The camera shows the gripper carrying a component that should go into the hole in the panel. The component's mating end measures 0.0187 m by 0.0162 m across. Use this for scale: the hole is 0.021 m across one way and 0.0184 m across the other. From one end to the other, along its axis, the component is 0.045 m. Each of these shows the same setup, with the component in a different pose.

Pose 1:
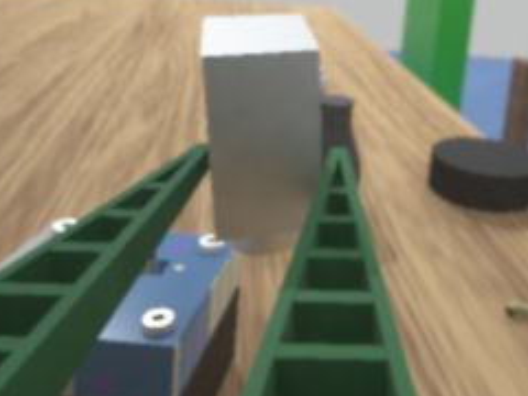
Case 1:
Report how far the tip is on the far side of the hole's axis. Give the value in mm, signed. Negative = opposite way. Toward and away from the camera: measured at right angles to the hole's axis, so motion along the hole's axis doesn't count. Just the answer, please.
-11.4
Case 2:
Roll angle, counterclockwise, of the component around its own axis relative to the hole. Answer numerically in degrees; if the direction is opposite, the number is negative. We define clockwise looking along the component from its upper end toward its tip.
17.9
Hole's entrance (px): (112, 262)
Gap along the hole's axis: 10.7 mm

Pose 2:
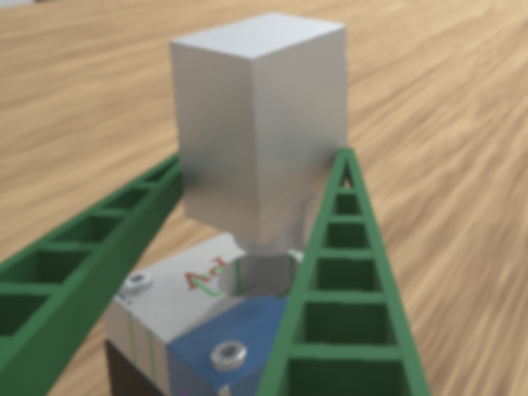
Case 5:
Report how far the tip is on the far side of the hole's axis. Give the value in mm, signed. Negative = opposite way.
-2.2
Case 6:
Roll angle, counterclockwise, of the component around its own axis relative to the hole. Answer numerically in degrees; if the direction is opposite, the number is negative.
12.0
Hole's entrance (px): (259, 272)
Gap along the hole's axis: 10.1 mm

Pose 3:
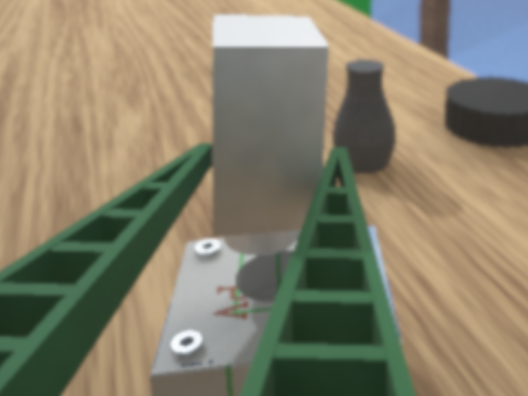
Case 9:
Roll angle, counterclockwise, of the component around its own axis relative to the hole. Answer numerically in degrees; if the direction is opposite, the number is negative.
6.0
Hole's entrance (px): (278, 274)
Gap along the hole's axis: 10.1 mm

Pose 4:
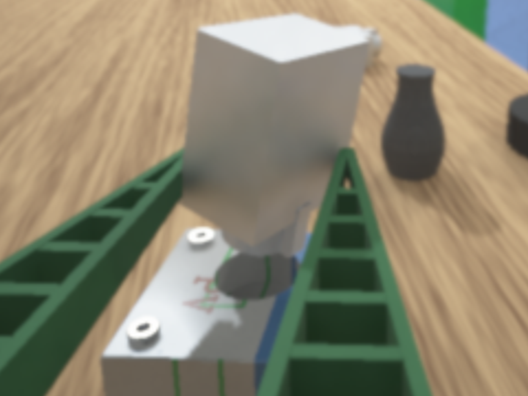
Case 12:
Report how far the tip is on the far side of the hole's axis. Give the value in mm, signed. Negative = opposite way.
2.0
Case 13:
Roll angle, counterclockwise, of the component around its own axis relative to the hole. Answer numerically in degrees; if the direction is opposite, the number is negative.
-28.4
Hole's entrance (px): (258, 272)
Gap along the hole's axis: 8.2 mm

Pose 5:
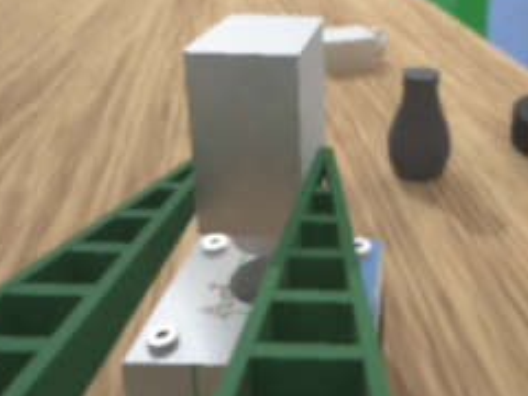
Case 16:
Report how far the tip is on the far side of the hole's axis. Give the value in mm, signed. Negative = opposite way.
0.0
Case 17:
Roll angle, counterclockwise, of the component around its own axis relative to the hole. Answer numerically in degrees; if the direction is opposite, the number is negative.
0.0
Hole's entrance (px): (271, 278)
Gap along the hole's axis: 11.0 mm

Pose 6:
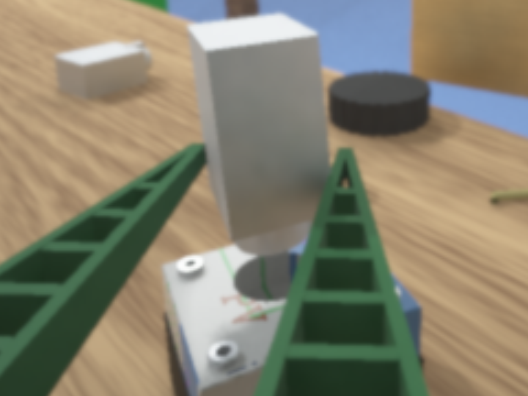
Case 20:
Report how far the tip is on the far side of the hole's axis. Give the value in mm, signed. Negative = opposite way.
-3.0
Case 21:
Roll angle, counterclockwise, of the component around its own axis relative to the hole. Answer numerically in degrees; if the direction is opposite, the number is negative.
-4.0
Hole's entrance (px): (275, 274)
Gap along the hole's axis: 11.9 mm

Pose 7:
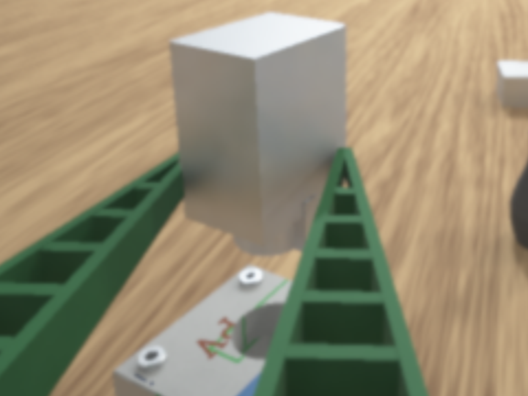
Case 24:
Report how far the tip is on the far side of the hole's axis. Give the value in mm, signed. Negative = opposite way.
-0.7
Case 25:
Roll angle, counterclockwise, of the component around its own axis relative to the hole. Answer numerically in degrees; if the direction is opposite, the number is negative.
0.0
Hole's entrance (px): (273, 329)
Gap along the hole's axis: 25.1 mm

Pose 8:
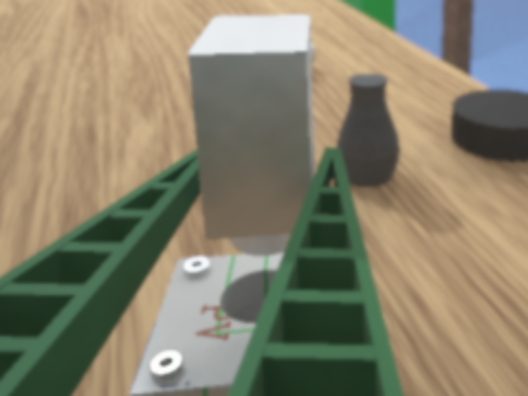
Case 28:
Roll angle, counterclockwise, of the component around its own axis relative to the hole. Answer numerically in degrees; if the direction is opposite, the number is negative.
-0.3
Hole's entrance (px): (263, 294)
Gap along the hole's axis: 15.2 mm
